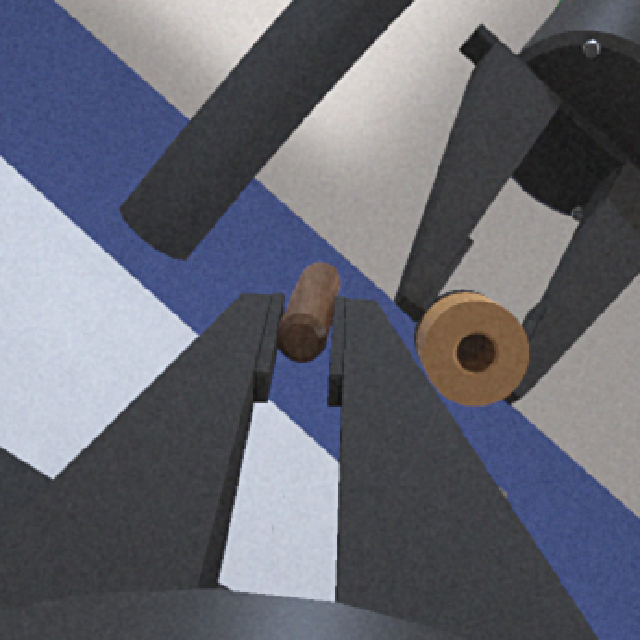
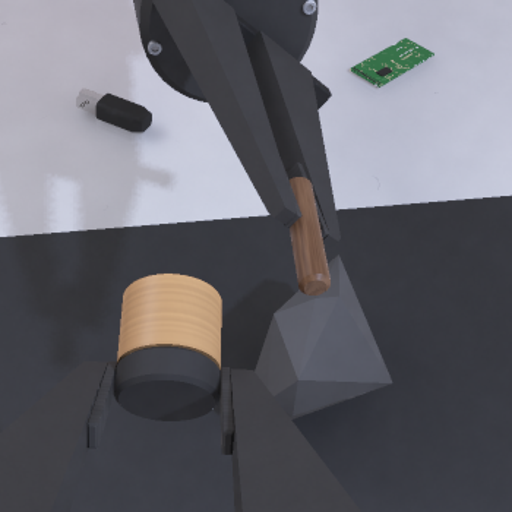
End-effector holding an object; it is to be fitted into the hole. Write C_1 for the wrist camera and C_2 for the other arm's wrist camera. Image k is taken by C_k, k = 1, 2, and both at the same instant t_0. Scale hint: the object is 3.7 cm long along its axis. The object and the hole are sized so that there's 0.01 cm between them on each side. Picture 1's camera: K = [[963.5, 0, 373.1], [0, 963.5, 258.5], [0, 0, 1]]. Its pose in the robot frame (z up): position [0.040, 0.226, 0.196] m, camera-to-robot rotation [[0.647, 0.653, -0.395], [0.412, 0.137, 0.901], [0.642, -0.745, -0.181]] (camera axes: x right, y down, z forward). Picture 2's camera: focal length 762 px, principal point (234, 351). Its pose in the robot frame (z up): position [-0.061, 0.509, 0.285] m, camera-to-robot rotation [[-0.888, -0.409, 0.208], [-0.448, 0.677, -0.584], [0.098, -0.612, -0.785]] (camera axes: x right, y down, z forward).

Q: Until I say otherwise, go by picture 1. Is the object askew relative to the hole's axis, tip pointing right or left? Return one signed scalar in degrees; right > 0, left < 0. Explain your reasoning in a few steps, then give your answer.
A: Tip at (320, 280)
30 mm back along its center line: (305, 326)
If it were straight, that would be at (316, 296)
The difference has a component of 11.3 px left
At about 6.4 px/mm, that's 11.3 / 6.4 = 1.8 mm
Its rear end leans asin(1.8 / 30) = 3° that way, so its tip points right
=> 3
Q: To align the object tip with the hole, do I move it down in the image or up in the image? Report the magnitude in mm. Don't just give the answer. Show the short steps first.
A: Tip at (320, 280), hole at (476, 353)
Gap along the axis ≈ 11.3 mm
Pushed straight in, it lands at (322, 276)
Its miss has a component of 77.8 px up in the image
Scale that way ≈ 4.98 px/mm
Offset = 77.8 / 4.98 = 15.6 mm
=> 15.6 mm down
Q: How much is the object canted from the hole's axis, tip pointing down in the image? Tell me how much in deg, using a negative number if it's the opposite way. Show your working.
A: Tip at (320, 280)
30 mm back along its center line: (305, 326)
If it were straight, that would be at (316, 296)
The difference has a component of 30.3 px down in the image
At about 6.36 px/mm, that's 30.3 / 6.36 = 4.8 mm
Its rear end leans asin(4.8 / 30) = 9° that way, so its tip points up in the image
=> -9
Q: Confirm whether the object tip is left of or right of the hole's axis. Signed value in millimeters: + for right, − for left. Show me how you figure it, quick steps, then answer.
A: Tip at (320, 280), hole at (476, 353)
Gap along the axis ≈ 11.3 mm
Pushed straight in, it lands at (322, 276)
Its miss has a component of 154.1 px left
Scale that way ≈ 5.0 px/mm
Offset = 154.1 / 5.0 = 30.8 mm
=> -30.8
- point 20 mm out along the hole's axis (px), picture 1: (491, 370)
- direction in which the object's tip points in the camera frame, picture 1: [0.03, -0.22, 0.98]
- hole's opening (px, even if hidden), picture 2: (172, 302)
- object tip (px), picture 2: (315, 288)
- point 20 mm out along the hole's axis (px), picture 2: (176, 228)
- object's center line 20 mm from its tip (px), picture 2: (305, 230)
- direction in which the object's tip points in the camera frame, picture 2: [0.07, 0.79, -0.61]
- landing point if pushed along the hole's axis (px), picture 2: (317, 329)
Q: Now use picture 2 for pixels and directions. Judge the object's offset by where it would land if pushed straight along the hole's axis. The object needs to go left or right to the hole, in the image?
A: Left
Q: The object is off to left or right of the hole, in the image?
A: Right
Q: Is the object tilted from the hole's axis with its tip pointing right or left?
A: right
